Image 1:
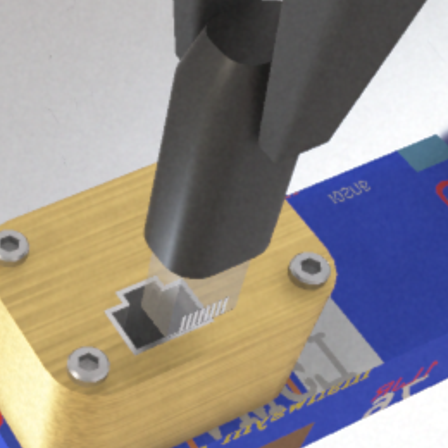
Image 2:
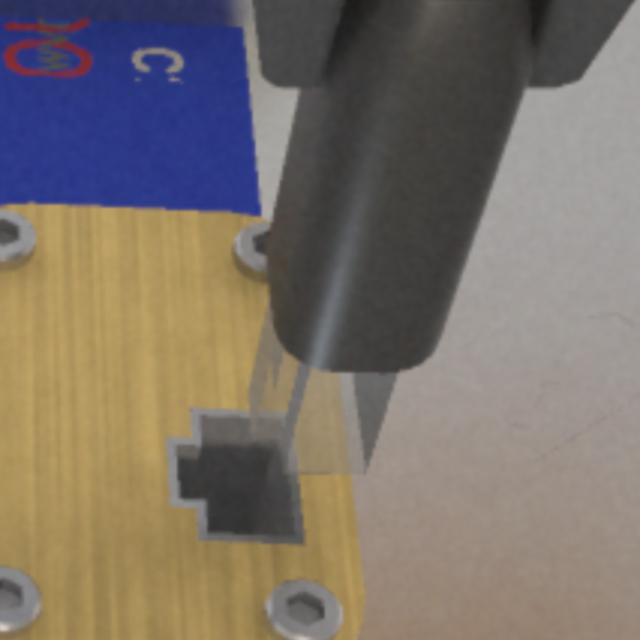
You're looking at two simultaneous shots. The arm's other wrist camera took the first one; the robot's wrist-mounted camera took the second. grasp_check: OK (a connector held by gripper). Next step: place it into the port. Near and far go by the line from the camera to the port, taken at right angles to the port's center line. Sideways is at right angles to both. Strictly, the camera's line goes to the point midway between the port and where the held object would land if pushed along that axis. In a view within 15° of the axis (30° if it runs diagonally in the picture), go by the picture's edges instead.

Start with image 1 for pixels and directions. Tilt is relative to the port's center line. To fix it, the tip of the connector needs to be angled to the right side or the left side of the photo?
It needs to be angled to the left side.

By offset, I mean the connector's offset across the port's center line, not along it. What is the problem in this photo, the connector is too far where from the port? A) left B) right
B

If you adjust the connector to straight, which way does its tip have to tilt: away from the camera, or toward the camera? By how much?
Away from the camera, 2 degrees

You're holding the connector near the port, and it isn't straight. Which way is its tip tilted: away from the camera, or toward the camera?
toward

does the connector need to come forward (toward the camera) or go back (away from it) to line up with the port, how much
back, 2.7 mm

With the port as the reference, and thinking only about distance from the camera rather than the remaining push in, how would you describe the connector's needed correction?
Further from the camera
